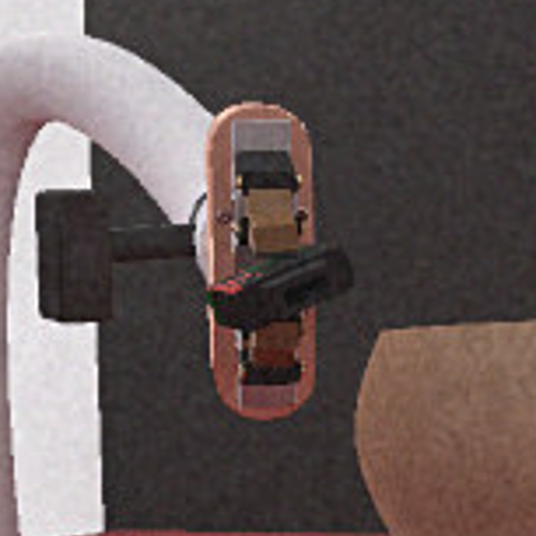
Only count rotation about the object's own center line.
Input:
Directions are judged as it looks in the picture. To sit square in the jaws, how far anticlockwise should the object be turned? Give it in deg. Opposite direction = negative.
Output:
-19
